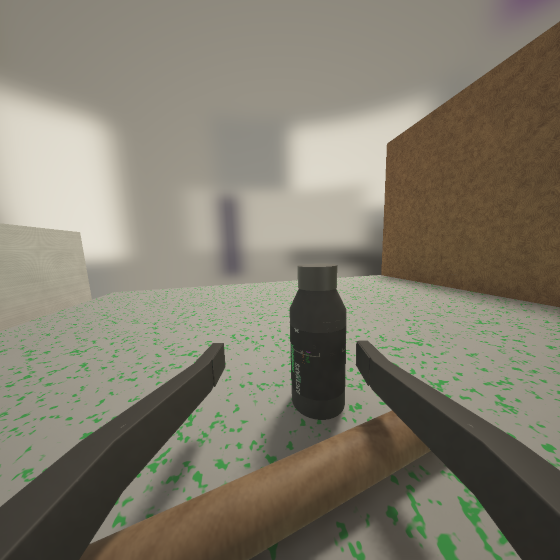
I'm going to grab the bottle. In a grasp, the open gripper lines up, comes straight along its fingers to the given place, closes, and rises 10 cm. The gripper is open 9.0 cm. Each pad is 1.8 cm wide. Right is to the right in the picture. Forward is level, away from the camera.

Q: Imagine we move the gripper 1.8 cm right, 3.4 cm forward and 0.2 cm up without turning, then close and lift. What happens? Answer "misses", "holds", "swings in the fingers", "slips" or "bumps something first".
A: holds

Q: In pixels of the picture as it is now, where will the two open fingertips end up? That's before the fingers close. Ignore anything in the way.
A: (255, 331) and (362, 329)

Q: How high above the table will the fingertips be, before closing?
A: 4.9 cm
